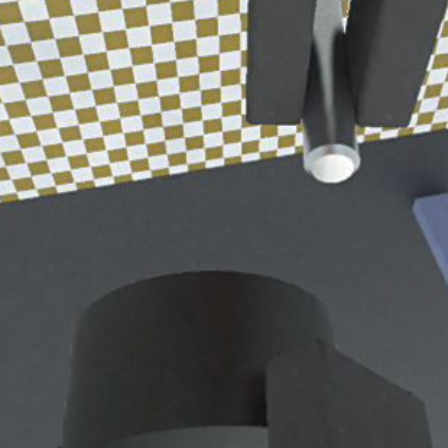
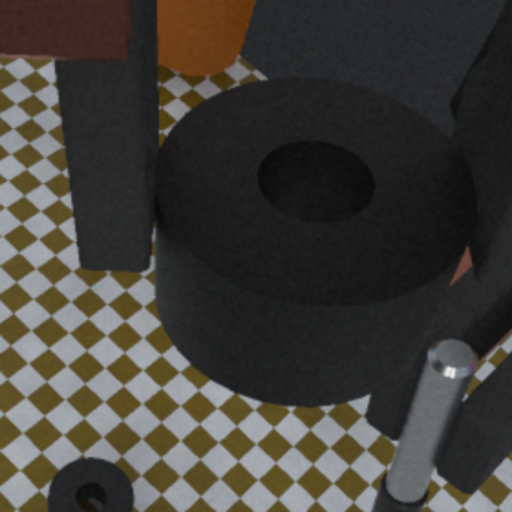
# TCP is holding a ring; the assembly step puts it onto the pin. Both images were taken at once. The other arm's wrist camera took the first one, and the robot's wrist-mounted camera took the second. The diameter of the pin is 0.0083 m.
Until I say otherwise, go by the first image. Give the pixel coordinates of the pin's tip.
(332, 168)
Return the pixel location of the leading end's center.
(205, 339)
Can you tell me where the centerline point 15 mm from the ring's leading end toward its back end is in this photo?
(208, 432)
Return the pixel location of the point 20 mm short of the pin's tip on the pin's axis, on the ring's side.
(342, 283)
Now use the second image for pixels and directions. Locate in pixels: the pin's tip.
(454, 353)
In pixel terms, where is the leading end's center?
(292, 291)
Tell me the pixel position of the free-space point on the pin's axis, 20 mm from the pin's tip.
(485, 269)
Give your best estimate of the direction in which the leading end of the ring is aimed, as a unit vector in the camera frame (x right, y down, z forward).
[-0.04, 0.54, 0.84]
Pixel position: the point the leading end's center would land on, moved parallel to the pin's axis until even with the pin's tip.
(284, 364)
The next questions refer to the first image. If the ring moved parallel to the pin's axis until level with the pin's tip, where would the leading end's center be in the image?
(209, 247)
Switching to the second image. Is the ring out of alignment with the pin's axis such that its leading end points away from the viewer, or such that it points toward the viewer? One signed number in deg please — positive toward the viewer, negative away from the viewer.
-1.4
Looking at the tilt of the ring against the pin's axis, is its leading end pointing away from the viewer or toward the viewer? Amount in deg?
Away, 1.4°
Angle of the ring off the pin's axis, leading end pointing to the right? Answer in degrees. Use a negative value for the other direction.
-3.8
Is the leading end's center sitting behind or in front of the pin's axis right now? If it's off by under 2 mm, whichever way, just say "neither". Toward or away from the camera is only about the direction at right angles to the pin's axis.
In front
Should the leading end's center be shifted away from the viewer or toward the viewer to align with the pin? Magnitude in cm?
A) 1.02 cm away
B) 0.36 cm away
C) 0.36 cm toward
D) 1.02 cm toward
A
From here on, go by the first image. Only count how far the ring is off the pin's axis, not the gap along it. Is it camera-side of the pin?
No.
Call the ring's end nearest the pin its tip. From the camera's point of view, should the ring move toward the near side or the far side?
Toward the near side.
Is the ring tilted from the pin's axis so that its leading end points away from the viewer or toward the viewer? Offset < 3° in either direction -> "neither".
neither
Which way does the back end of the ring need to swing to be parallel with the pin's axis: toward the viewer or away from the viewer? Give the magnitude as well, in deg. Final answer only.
Away, 0.3°
